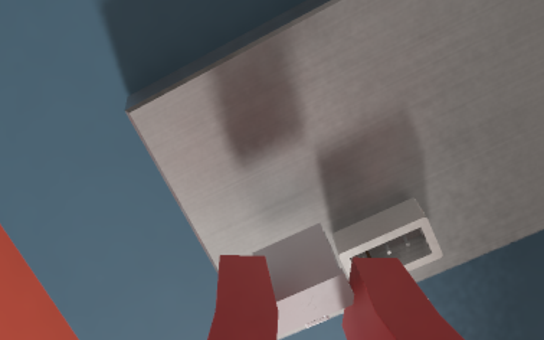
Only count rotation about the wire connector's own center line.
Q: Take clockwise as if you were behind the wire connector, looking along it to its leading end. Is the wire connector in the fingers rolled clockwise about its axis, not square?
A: No

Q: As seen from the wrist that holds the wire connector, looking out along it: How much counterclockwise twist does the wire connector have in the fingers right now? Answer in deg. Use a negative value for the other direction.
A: 29

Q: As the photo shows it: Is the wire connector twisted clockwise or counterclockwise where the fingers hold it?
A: Counterclockwise
